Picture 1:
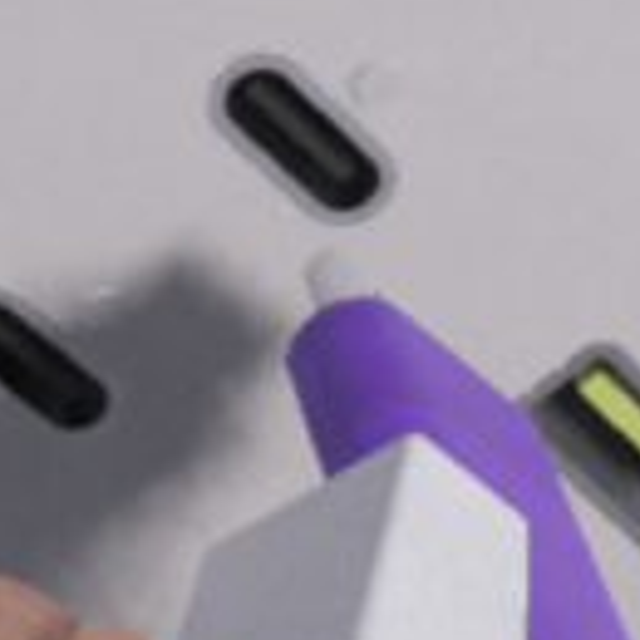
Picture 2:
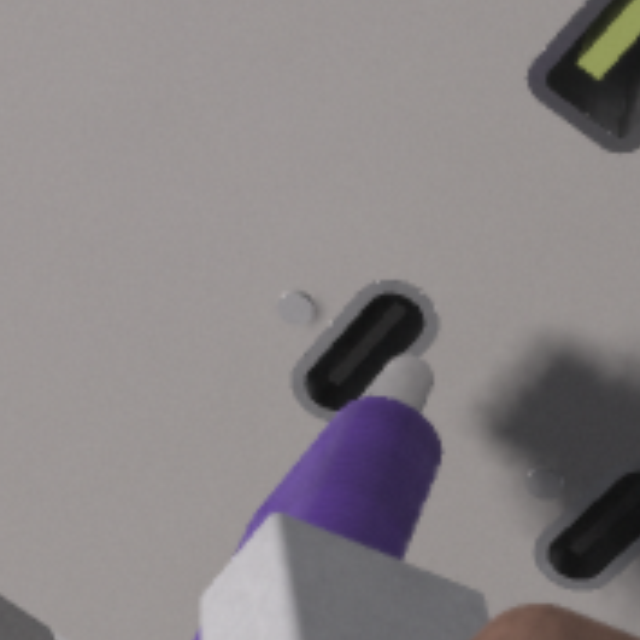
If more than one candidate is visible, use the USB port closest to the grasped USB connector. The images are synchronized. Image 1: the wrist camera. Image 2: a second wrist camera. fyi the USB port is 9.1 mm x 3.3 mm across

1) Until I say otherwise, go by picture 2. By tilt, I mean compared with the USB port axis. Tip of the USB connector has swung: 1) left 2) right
2
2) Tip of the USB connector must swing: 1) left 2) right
1
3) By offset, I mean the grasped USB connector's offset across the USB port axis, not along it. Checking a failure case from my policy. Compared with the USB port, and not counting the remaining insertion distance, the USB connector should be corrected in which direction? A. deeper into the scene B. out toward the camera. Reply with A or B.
A
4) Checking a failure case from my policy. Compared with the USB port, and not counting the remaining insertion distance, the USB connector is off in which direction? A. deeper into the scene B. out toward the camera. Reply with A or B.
B
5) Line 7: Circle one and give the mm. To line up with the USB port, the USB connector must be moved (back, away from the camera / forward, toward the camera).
Back, away from the camera, 3.3 mm
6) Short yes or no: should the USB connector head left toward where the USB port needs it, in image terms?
Yes
